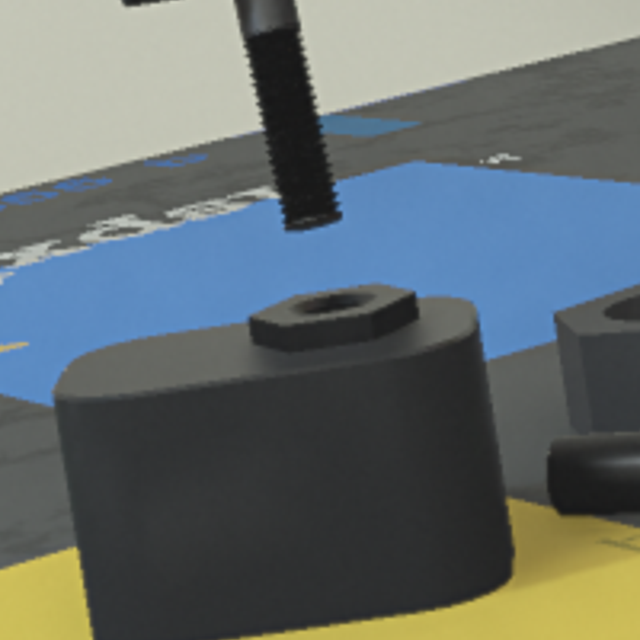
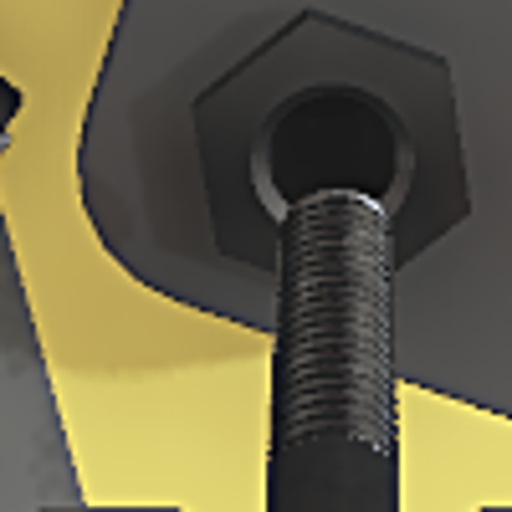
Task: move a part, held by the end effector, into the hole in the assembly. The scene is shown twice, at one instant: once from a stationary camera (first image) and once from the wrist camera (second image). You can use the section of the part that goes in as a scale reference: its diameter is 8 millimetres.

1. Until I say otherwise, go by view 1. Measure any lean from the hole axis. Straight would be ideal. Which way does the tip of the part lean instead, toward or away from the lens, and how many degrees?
Toward the lens, 18°
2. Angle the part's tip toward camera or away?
away
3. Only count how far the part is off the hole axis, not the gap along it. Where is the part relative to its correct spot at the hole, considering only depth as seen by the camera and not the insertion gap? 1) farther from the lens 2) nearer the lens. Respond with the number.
1
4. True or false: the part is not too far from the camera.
False
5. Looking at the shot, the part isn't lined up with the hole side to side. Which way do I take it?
Right
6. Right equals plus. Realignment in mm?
0.6 mm
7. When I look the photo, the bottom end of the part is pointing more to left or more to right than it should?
right
